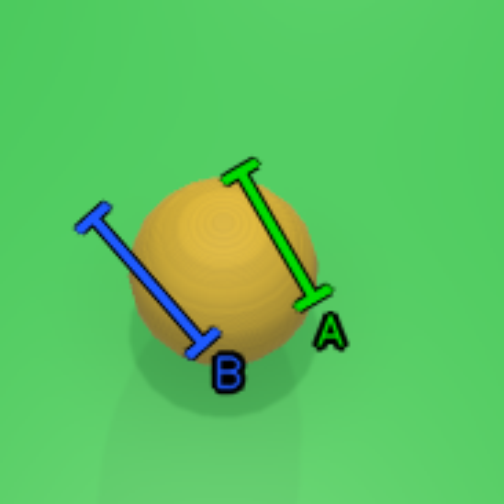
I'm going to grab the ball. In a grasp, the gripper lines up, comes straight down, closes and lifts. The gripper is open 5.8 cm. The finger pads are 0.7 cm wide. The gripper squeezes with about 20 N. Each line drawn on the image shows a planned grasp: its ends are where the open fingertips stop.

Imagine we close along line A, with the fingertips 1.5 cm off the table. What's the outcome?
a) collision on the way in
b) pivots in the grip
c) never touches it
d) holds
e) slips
a
